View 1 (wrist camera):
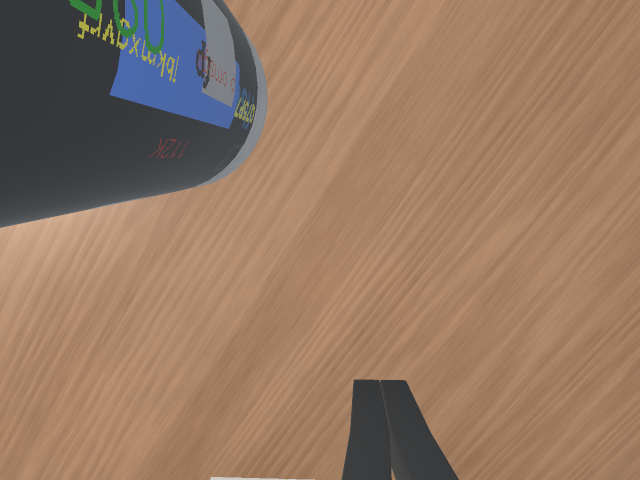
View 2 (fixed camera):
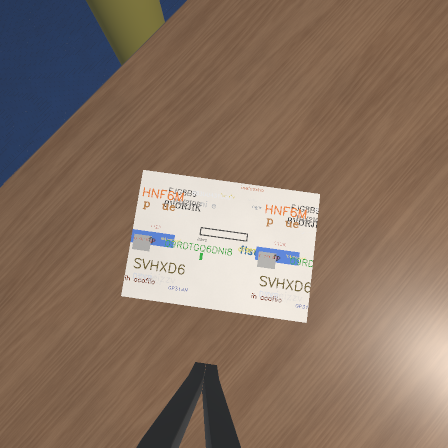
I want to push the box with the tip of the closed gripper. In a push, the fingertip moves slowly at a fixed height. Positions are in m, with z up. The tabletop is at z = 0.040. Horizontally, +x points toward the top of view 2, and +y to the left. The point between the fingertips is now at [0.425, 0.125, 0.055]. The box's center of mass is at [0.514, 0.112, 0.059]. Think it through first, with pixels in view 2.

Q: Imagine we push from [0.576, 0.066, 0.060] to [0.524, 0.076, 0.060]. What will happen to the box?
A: Center of mass: [222, 244]
Path: [283, 162] to [272, 231]
Looking along the push, its line passes 0.034 m left of the center of mass.
Pushing on the left turns it clockwise.
Answer: It slides, and turns clockwise by about 15° (seen from above).
